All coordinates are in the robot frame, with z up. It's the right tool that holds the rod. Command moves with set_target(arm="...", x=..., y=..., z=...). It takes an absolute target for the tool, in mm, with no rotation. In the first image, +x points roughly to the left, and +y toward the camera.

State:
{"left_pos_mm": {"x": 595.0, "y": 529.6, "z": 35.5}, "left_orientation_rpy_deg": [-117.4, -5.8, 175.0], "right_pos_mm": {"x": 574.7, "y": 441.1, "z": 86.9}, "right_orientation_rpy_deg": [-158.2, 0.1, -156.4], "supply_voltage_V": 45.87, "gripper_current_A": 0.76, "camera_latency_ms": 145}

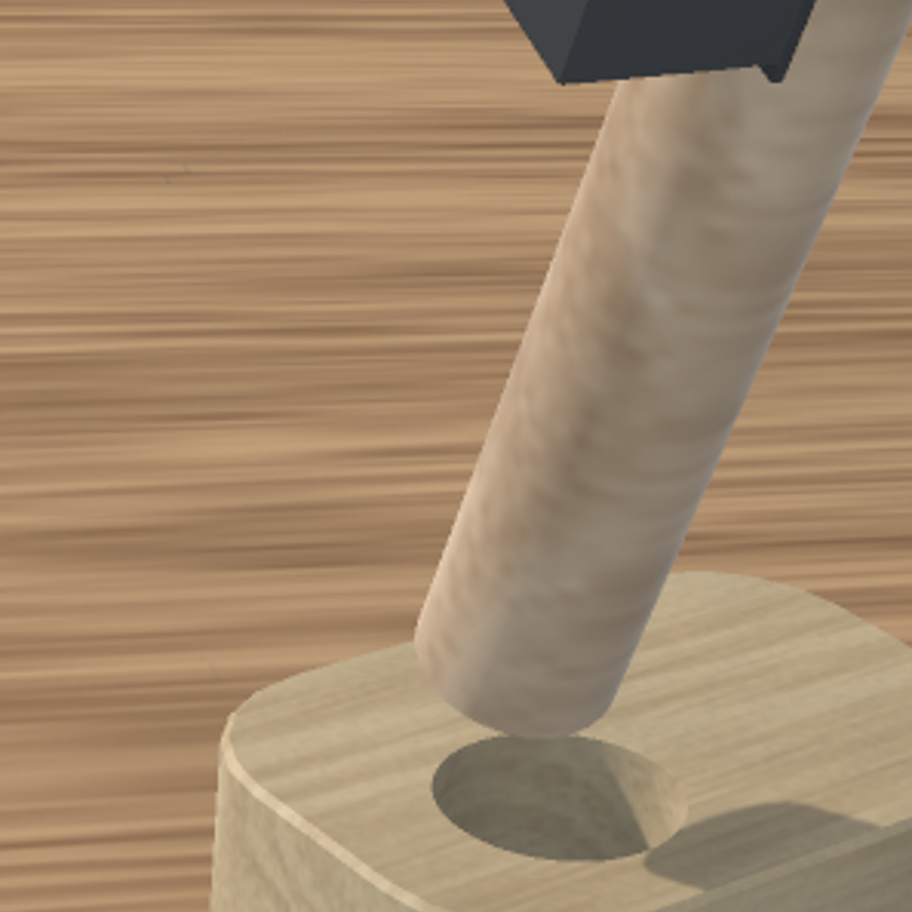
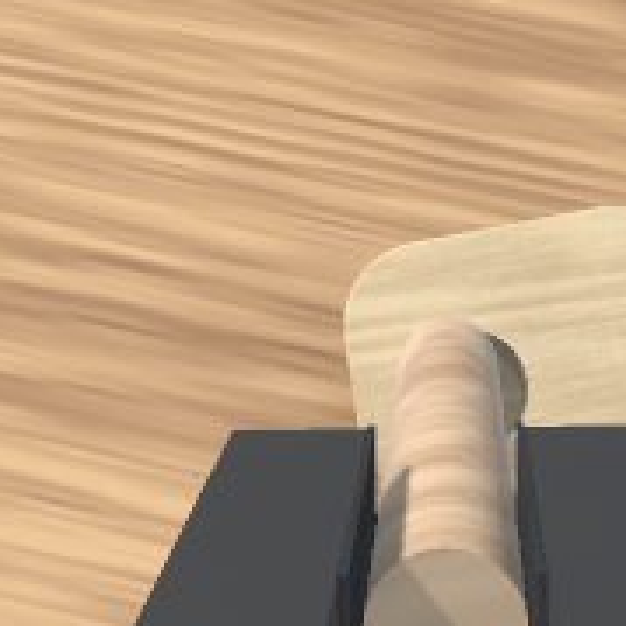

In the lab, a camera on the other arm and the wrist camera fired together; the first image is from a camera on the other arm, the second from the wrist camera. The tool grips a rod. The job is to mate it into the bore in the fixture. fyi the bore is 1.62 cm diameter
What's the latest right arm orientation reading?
[-158.2, 0.1, -156.4]
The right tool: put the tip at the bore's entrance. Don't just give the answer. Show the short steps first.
Now at {"x": 574.7, "y": 441.1, "z": 86.9}
Move by {"x": -3.5, "y": 0.7, "z": -9.3}
x: 574.7 - 3.5 = 571.2
y: 441.1 + 0.7 = 441.8
z: 86.9 - 9.3 = 77.6
Answer: set_target(arm="right", x=571.2, y=441.8, z=77.6)
